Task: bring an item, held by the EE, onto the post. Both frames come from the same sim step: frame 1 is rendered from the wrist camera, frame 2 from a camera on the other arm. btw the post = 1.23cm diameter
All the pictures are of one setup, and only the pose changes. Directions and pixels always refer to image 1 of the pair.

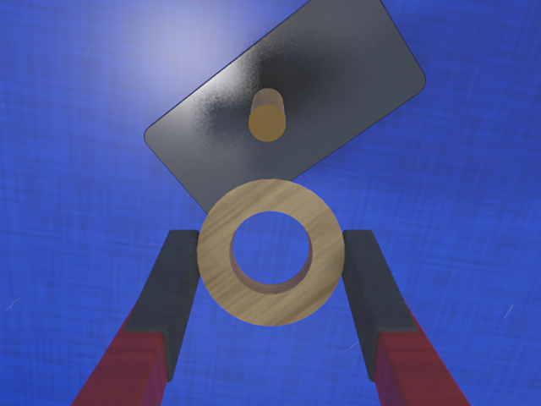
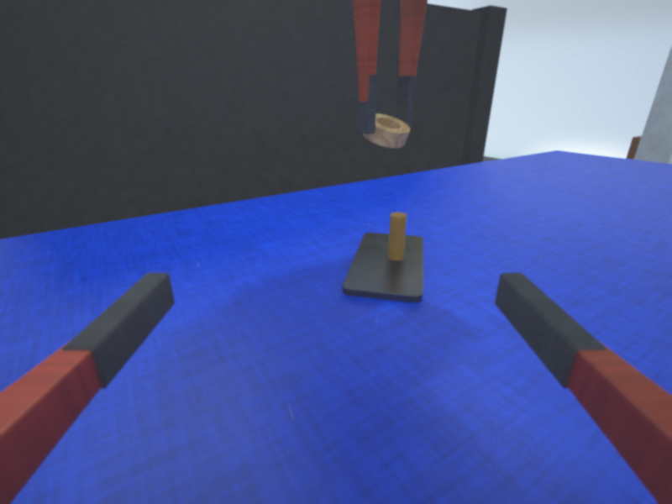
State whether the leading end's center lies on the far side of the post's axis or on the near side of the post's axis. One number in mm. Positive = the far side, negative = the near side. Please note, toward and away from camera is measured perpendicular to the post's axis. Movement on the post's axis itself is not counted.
17

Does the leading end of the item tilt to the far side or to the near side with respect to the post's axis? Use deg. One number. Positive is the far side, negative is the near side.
21

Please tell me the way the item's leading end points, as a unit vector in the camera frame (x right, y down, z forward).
[0.00, -0.03, 1.00]

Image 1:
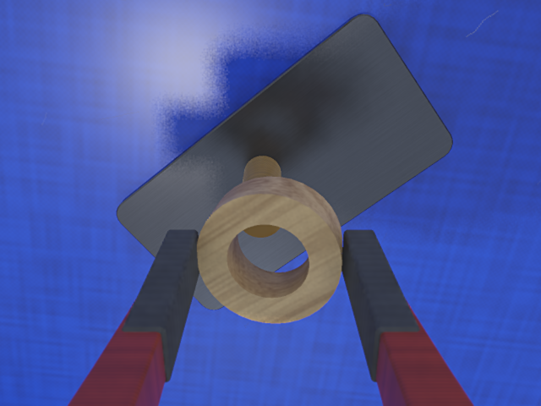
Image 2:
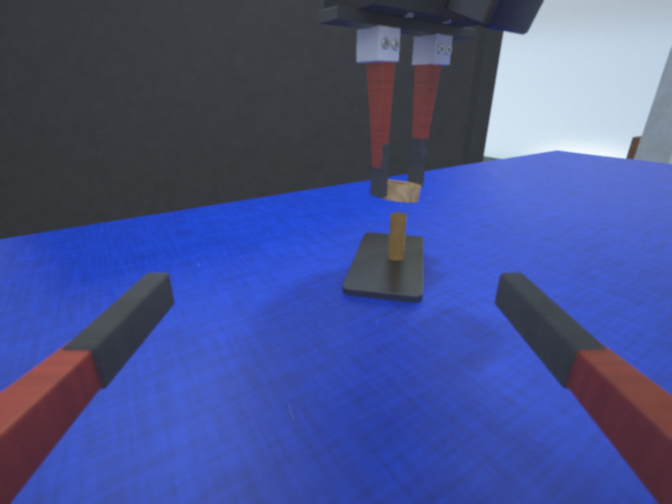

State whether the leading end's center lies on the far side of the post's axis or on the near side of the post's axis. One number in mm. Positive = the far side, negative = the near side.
0

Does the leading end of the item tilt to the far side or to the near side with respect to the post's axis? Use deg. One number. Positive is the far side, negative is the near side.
0

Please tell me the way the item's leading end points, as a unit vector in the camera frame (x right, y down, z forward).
[0.15, -0.38, 0.91]

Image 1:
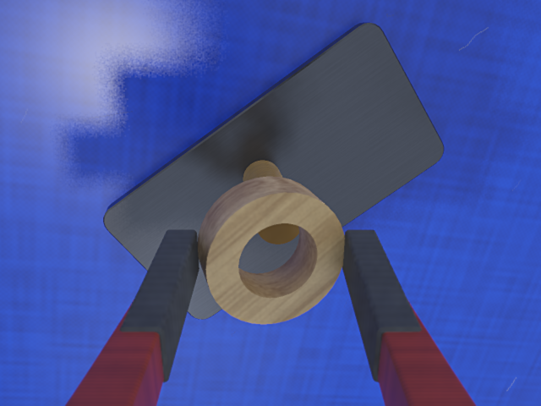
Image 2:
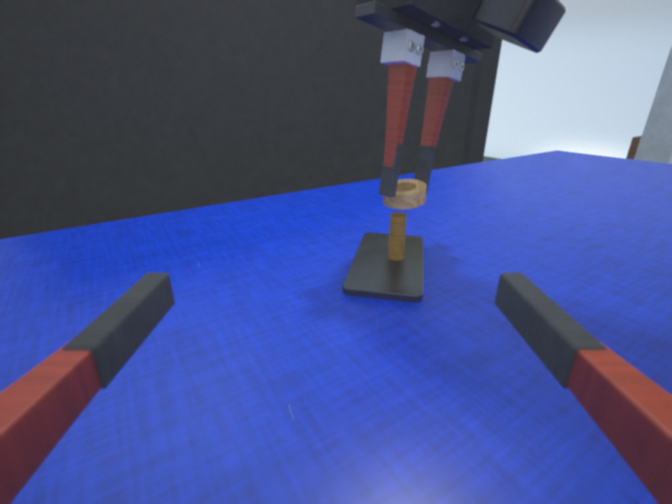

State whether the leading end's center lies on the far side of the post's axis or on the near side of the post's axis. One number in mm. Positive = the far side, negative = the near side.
-2

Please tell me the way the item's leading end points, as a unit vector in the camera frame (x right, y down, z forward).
[-0.31, -0.35, 0.88]

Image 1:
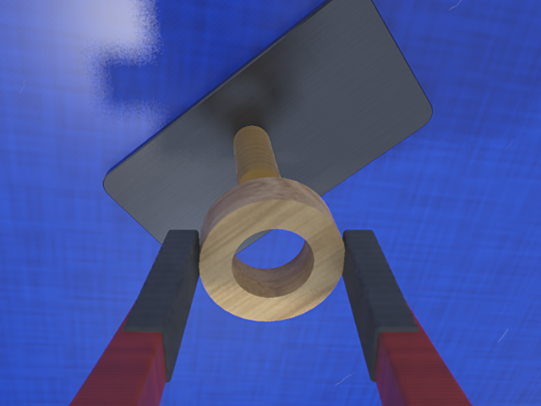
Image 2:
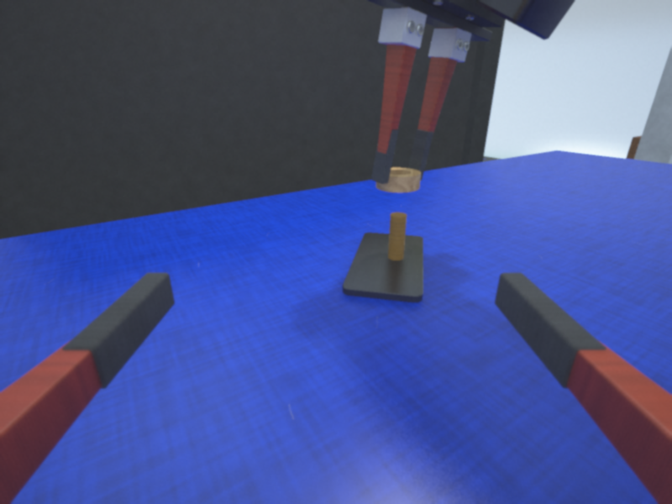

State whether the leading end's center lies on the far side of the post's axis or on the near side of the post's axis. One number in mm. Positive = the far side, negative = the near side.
3

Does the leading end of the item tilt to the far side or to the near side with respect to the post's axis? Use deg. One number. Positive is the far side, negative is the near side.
0

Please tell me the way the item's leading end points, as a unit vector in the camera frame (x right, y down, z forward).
[-0.11, -0.46, 0.88]

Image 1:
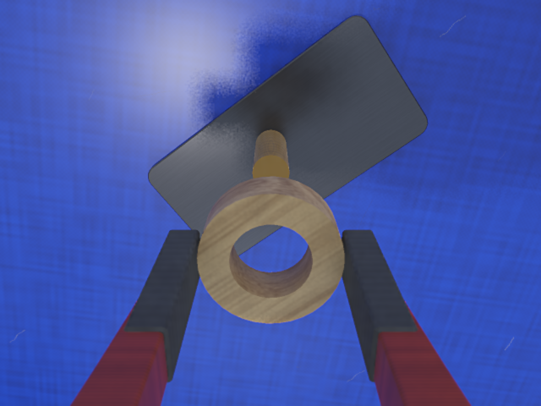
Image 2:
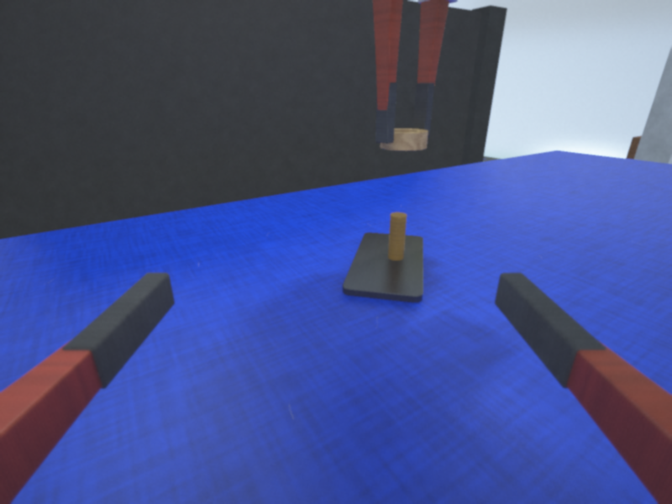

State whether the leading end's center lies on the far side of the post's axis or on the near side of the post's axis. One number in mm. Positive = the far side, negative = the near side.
0

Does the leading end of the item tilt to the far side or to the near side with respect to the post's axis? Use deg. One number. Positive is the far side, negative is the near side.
0

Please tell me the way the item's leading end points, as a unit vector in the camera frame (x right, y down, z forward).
[0.00, -0.38, 0.93]

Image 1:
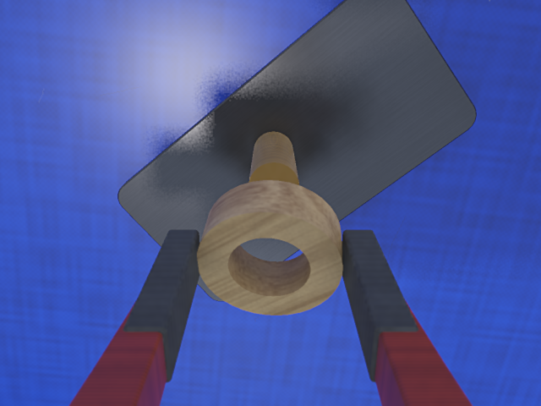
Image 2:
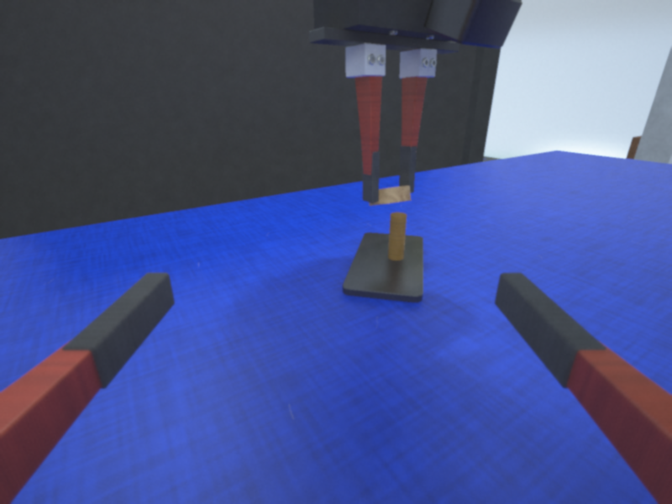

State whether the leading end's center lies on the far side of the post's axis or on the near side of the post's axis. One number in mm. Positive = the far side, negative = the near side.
9

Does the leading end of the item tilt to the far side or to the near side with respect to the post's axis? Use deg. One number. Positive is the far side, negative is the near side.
-18

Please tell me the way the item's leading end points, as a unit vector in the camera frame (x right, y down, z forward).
[0.09, -0.62, 0.78]
